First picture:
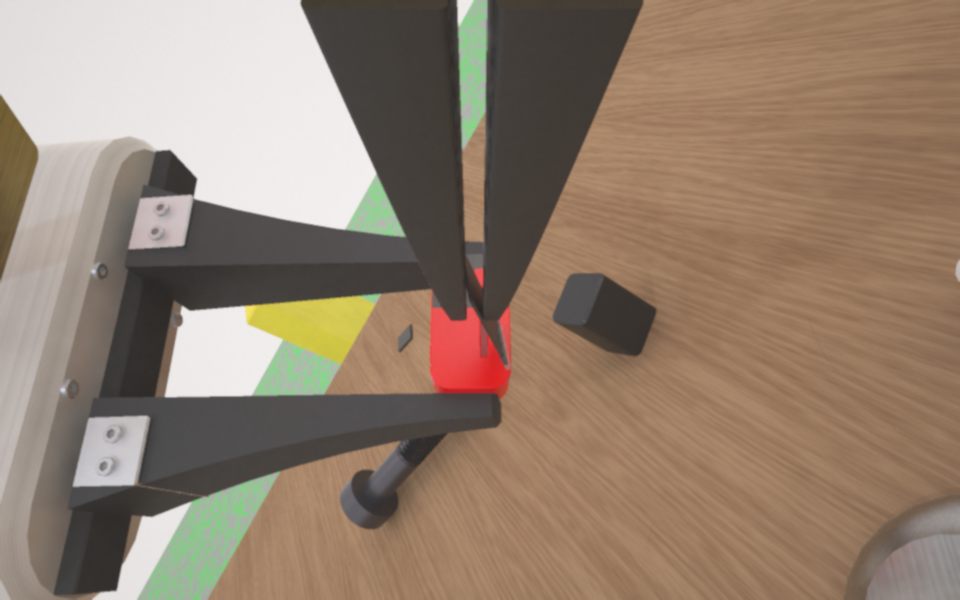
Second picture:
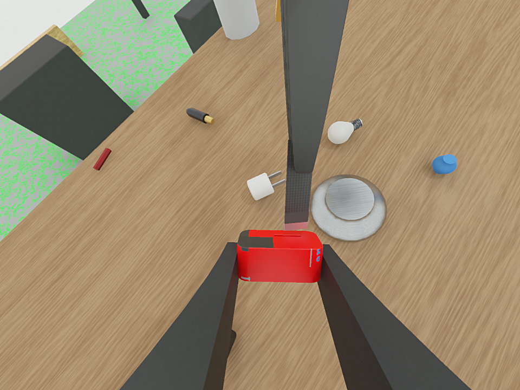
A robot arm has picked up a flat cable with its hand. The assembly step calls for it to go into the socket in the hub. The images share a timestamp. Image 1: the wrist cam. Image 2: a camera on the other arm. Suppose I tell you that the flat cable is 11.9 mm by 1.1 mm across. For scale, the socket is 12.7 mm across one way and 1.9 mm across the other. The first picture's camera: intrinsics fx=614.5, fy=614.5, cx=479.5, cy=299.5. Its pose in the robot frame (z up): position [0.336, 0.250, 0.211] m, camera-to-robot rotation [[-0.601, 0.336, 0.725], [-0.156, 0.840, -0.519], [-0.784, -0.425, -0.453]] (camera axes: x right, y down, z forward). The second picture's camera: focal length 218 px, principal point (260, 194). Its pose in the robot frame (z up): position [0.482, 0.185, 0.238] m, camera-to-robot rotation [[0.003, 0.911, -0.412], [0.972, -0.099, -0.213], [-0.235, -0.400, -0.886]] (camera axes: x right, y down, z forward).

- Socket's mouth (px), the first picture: (484, 333)
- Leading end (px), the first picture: (504, 348)
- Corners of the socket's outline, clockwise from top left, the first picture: (480, 310), (487, 310), (488, 356), (481, 356)
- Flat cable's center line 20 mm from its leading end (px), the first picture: (489, 319)
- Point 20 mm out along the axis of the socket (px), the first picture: (485, 304)
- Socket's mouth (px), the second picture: (287, 235)
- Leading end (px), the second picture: (295, 229)
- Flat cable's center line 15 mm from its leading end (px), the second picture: (297, 202)
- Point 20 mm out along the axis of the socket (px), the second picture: (289, 195)
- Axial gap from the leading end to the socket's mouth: 1 mm
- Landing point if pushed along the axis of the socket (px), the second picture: (295, 231)
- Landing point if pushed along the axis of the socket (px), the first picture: (504, 349)

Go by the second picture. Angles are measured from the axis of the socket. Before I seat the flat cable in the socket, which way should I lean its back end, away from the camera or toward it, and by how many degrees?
Away from the camera, by 12.0 degrees.

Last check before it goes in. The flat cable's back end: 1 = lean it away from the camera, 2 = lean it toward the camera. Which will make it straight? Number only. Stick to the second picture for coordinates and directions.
1

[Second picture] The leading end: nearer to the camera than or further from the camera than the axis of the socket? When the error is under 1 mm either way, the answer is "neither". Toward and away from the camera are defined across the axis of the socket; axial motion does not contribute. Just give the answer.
Further

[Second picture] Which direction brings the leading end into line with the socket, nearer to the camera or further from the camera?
Nearer

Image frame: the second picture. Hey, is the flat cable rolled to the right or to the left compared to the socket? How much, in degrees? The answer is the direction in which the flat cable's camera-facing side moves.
9.9° right

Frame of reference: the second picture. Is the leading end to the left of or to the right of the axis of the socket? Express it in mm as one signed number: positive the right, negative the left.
4

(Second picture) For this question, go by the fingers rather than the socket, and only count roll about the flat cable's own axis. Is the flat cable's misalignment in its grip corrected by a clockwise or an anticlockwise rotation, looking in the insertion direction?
Clockwise

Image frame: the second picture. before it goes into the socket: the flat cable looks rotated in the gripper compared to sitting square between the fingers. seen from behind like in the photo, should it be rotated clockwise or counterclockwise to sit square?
clockwise

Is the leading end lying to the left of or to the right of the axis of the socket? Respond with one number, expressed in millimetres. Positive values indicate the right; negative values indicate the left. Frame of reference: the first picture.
6
